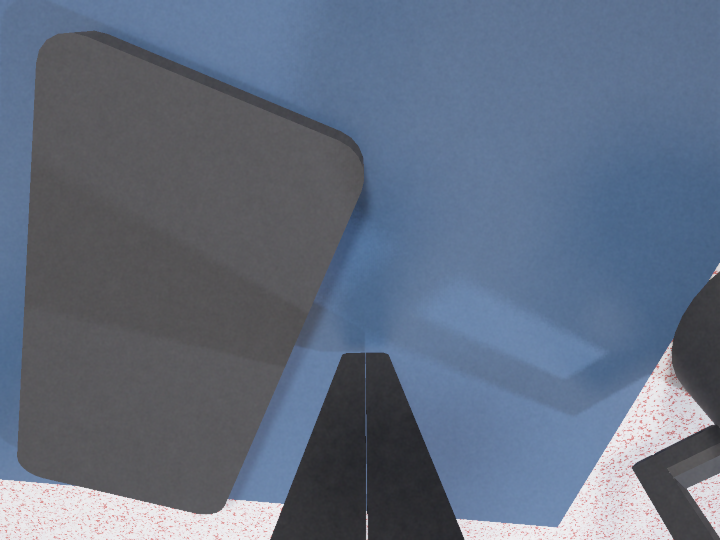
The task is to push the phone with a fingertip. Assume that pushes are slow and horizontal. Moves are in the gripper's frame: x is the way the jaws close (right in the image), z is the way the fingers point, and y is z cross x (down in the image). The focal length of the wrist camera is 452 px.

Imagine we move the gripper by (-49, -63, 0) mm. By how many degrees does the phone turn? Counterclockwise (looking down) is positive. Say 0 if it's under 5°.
32

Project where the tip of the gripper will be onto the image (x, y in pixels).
(165, 166)
